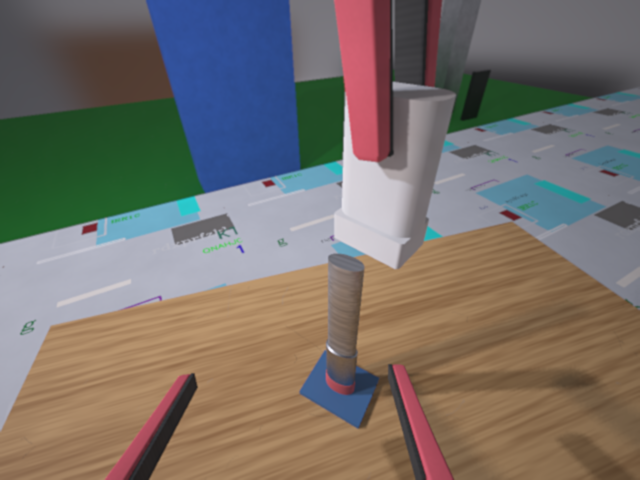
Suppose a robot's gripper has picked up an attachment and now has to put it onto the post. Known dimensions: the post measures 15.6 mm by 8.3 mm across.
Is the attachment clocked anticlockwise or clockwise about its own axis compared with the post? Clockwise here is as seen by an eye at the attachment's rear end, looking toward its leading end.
Clockwise
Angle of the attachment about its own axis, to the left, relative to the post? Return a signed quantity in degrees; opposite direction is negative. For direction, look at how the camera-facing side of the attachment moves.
12
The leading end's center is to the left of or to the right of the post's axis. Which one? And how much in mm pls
Right, 10.2 mm
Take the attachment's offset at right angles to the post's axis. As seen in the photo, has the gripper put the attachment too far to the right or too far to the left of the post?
It has put it too far to the right.
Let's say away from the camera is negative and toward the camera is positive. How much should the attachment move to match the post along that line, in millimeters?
-13.2 mm
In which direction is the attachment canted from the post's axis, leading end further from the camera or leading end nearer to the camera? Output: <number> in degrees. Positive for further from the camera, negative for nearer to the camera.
0
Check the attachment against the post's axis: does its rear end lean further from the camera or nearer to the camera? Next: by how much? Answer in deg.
0 degrees
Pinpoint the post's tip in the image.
(345, 262)
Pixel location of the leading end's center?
(377, 240)
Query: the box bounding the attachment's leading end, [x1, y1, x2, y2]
[332, 216, 424, 271]
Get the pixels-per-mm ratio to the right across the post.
2.5
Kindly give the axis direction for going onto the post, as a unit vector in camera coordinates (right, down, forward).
[0.02, 0.78, 0.62]
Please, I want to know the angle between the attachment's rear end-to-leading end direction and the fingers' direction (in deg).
9 degrees
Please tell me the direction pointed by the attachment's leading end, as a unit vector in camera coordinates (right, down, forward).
[0.02, 0.78, 0.62]
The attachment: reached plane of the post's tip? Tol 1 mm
No
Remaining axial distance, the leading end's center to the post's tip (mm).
22.4 mm
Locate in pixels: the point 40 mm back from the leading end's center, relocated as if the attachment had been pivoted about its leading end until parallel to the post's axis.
(395, 102)
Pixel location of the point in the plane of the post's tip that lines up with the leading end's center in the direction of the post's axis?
(371, 289)
